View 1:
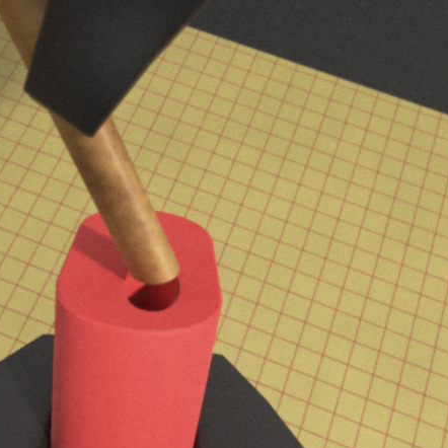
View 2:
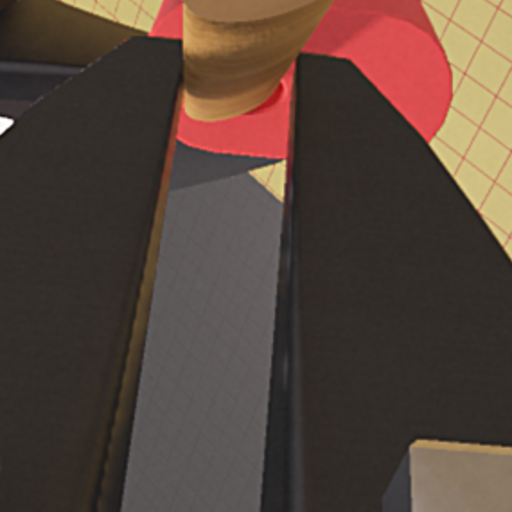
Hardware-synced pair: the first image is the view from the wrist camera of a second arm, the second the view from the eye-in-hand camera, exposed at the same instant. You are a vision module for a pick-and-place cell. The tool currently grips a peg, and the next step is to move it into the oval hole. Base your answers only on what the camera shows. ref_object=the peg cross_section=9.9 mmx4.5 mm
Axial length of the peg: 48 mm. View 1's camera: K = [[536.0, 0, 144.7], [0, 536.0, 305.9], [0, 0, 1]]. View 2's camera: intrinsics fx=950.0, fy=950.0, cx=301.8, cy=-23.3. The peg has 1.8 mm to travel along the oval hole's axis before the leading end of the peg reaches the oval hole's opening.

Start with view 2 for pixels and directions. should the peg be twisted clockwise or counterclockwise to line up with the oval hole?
clockwise
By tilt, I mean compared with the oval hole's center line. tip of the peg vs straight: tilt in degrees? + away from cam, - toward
+31°
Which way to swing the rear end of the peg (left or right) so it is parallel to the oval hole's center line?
left
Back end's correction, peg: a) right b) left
b
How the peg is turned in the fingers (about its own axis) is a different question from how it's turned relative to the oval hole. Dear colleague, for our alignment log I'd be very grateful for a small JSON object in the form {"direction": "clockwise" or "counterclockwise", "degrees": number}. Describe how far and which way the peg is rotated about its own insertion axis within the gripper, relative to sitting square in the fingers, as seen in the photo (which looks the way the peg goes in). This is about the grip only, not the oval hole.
{"direction": "counterclockwise", "degrees": 26}
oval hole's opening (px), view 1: (151,283)
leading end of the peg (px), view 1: (153,268)
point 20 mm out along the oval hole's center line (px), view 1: (177,79)
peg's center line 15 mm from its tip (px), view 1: (87,130)
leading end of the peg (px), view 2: (231,94)
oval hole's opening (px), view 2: (231,87)
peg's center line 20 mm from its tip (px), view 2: (242,61)
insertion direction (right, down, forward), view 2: [-0.02, -0.27, 0.96]
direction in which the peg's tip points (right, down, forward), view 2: [-0.12, 0.25, 0.96]
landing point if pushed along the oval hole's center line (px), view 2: (232,87)
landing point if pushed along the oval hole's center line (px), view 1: (151,283)
